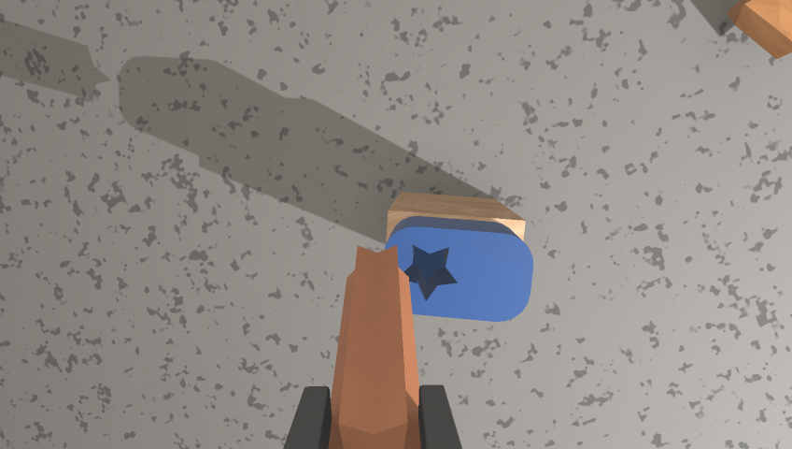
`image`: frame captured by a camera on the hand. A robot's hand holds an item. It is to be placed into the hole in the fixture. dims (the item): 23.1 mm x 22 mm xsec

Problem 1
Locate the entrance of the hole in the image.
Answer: (428, 270)

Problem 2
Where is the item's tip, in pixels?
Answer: (377, 268)

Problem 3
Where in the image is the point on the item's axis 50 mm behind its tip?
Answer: (375, 361)

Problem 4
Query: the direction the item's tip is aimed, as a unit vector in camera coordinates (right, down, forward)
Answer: [-0.01, -0.42, 0.91]

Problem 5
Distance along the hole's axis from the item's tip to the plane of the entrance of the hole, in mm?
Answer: Can't tell exactly from nearly end-on: probably 0 to 19 mm. A side view would help.

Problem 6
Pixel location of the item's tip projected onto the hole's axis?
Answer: (428, 278)

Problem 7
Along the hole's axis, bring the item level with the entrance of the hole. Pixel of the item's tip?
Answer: (380, 261)

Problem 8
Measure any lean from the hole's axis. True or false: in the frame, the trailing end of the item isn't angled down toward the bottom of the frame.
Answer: False

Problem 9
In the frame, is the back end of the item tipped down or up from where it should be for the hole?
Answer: down

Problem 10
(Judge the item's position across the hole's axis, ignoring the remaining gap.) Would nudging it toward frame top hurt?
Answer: Yes

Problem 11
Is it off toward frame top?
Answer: Yes

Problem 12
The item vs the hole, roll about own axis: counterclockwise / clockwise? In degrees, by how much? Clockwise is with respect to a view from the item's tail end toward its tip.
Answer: counterclockwise, 4 degrees

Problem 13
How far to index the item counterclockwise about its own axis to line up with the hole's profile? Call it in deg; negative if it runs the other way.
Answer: -4

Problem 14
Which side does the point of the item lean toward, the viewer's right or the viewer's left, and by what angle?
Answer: The viewer's left, 5°

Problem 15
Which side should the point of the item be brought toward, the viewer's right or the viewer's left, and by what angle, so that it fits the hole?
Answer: The viewer's right, 5°

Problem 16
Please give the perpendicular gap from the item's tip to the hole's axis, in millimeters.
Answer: 19.0 mm
